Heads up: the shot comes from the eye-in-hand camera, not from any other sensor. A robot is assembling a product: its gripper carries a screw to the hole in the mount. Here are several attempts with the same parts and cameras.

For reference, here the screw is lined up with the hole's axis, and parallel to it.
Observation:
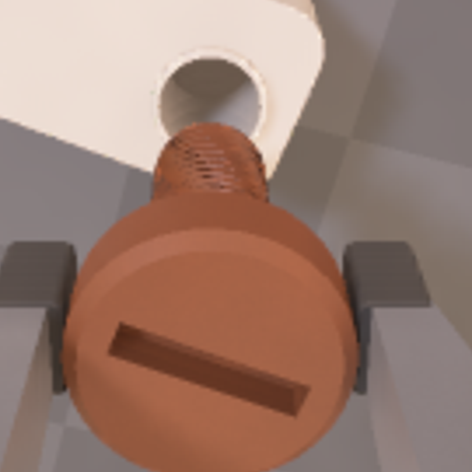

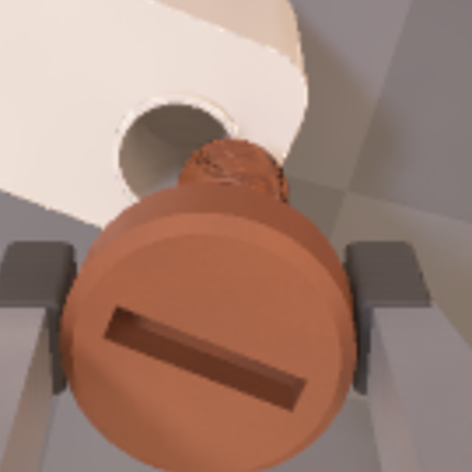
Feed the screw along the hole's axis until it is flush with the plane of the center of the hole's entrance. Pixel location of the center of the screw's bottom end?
(233, 182)

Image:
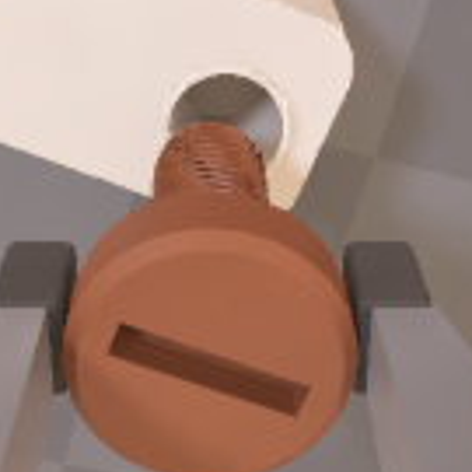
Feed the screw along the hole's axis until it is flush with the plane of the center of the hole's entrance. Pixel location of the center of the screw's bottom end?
(209, 152)

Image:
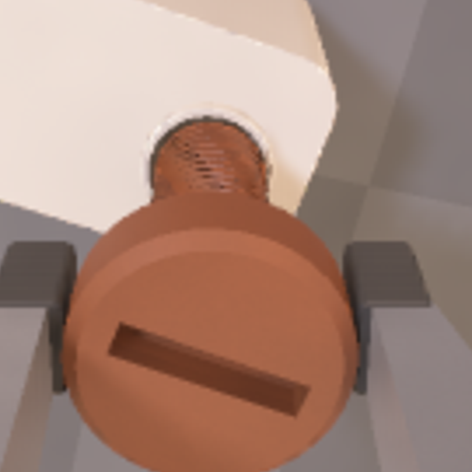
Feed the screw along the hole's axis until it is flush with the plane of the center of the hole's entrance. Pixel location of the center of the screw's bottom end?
(209, 172)
